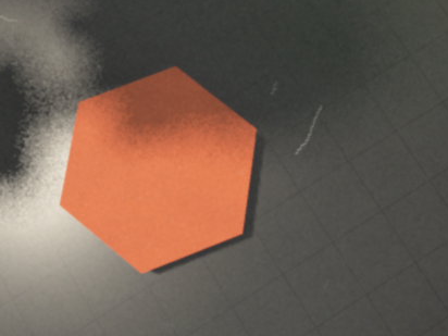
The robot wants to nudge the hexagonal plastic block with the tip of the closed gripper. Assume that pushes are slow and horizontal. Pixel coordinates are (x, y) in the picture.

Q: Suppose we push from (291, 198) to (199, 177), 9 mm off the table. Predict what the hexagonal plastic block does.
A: It slides along with almost no turn.
